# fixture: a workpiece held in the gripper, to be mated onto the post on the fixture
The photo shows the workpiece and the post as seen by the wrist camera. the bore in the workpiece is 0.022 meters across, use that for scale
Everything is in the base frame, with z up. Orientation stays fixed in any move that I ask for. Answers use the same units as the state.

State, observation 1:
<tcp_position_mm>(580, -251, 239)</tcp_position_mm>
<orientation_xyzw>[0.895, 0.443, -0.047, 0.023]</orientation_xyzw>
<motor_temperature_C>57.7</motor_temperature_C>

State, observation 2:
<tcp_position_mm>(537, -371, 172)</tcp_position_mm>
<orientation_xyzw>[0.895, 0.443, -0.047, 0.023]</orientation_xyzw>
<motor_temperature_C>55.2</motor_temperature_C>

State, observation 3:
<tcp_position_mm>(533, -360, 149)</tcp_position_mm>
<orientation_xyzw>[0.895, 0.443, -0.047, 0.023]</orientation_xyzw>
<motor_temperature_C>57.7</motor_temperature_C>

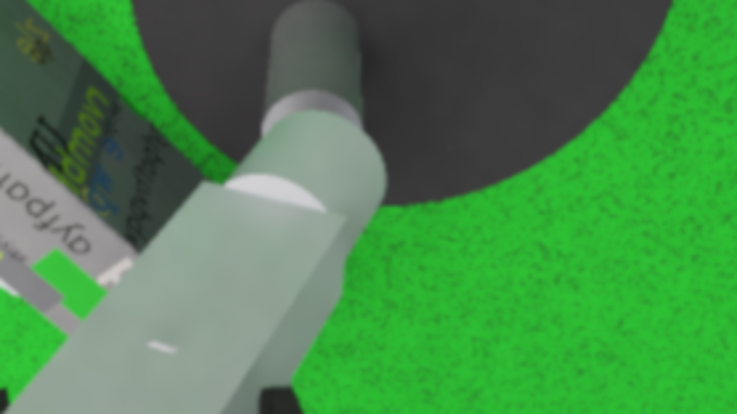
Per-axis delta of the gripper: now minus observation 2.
(-4, 11, -23)
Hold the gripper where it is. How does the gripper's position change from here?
(0, 0, 0)
